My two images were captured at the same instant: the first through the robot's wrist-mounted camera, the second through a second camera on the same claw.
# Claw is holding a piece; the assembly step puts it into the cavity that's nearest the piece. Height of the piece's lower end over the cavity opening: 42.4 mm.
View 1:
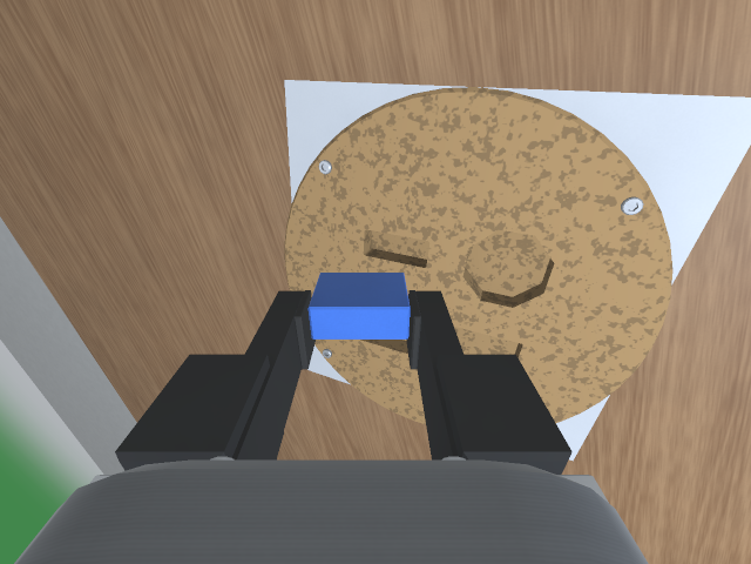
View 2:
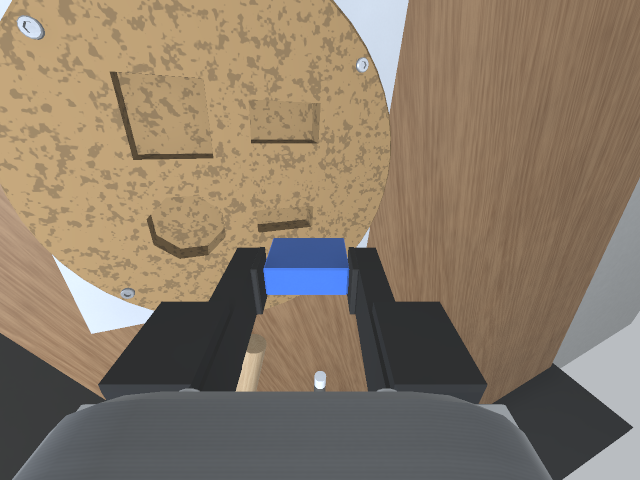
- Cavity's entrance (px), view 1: (395,248)
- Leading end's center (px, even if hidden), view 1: (362,286)
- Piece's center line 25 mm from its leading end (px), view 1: (359,321)
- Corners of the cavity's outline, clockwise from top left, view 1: (364,229), (430,241), (426,268), (363,255)
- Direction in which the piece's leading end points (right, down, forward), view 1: [0.00, -0.47, 0.88]
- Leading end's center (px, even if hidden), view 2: (308,249)
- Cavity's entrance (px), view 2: (286,219)
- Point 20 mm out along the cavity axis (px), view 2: (295,233)
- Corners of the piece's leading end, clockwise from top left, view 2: (274,238), (342,238), (341,259), (276,259)
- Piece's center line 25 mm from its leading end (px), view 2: (306,279)
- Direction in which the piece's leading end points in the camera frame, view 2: [0.00, -0.47, 0.88]
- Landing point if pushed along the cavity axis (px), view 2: (287,215)
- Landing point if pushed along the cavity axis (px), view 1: (393,252)
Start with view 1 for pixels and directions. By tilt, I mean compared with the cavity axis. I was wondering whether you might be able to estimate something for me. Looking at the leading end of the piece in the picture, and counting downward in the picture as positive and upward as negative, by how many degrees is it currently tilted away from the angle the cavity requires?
-2.2°
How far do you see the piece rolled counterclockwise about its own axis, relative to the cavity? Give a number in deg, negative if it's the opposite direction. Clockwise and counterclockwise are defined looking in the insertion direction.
+3.5
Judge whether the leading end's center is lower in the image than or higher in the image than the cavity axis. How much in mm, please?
Lower, 2 mm
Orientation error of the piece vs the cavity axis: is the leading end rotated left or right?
Left
